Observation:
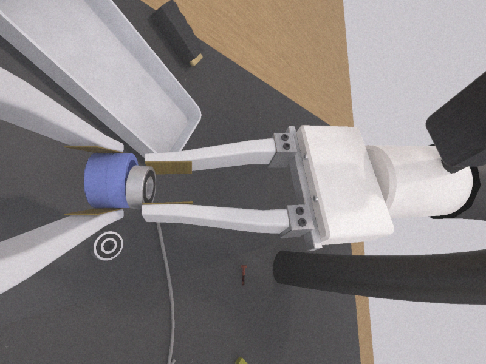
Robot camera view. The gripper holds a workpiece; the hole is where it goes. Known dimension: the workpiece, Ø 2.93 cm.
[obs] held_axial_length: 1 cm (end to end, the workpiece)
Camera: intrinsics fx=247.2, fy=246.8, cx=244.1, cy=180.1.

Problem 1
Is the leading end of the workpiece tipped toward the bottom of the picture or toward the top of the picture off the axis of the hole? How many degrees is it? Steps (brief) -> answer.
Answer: Leading end at (134, 186)
10 mm back along its center line: (150, 187)
If it were straight, that would be at (150, 186)
The difference has a component of 1.1 px toward the bottom of the picture
At about 1.47 px/mm, that's 1.1 / 1.47 = 0.7 mm
Its back end leans asin(0.7 / 10) = 4° that way, so its leading end points toward the top of the picture
=> up, 4°
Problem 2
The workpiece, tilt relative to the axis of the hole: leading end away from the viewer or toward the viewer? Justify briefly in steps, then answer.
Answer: If it were straight, the workpiece would be seen about 76° from end-on
It's seen about 70° from end-on
Its back end leans 76 - 70 = 6° toward the viewer, so its leading end points away from the viewer
=> away
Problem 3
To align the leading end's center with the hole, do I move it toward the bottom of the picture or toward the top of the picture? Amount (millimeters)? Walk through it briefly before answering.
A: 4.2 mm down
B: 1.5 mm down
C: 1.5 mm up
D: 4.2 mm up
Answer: Leading end at (134, 186), hole at (133, 180)
Gap along the axis ≈ 3.2 mm
Pushed straight in, it lands at (129, 186)
Its miss has a component of 6.1 px toward the bottom of the picture
Scale that way ≈ 1.45 px/mm
Offset = 6.1 / 1.45 = 4.2 mm
=> D
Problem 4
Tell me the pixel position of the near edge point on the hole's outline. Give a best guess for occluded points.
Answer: (126, 180)
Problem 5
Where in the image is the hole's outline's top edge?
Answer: (133, 159)
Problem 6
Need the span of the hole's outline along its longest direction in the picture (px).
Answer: 43 px
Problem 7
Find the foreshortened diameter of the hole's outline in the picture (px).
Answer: 11 px
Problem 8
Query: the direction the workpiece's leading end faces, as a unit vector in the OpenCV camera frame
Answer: [-0.99, -0.08, -0.06]
